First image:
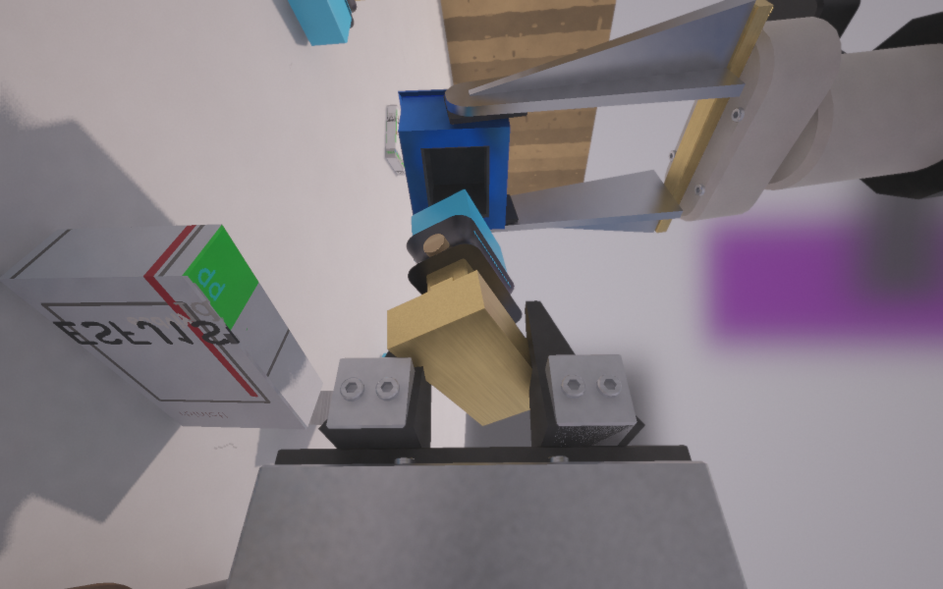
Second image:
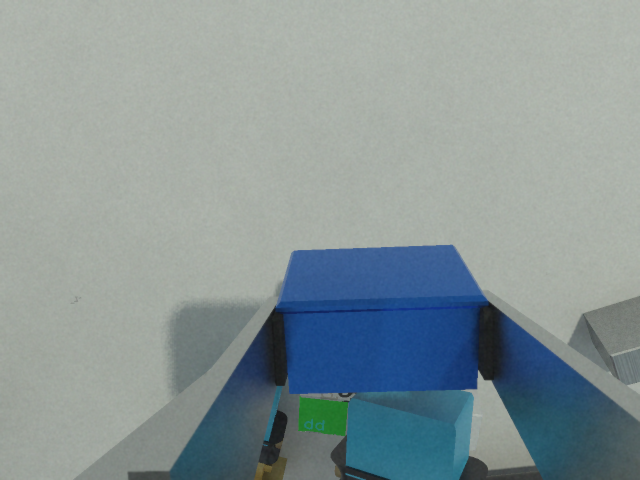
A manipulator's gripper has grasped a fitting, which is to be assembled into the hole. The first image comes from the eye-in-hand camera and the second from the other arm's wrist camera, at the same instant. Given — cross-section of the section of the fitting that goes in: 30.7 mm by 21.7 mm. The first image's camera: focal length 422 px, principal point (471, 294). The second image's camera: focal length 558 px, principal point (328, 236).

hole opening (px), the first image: (457, 185)
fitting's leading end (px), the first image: (457, 229)
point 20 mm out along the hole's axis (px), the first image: (458, 222)
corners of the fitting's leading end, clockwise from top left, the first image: (413, 215), (464, 189), (497, 243), (451, 264)
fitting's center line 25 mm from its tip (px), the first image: (465, 277)
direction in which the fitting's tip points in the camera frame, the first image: [-0.13, -0.73, 0.66]
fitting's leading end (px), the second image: (412, 395)
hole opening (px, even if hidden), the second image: (378, 354)
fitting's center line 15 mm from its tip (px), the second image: (409, 442)
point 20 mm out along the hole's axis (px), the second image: (379, 416)
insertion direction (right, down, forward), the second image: [-0.05, -0.96, -0.29]
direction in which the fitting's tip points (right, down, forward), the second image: [0.03, -0.98, -0.19]
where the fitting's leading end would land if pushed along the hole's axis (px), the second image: (412, 352)
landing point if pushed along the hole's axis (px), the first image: (457, 205)
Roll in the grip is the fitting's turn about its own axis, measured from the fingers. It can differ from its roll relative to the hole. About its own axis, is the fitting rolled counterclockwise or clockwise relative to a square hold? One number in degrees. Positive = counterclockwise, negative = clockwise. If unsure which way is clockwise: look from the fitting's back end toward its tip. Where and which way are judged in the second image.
25
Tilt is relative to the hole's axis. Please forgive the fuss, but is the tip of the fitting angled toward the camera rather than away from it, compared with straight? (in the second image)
No
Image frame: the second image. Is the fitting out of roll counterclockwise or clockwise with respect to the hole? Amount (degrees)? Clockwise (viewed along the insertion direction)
25° counterclockwise
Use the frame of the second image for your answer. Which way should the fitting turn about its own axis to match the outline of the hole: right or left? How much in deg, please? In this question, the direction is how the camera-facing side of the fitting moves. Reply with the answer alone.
25° right
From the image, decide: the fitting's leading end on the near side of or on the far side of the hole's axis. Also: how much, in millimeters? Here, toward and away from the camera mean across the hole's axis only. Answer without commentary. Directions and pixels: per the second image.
1 mm to the far side
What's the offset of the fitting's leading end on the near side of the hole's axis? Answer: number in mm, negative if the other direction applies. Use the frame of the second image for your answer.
-1
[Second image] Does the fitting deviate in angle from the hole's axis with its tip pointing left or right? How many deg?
4° right
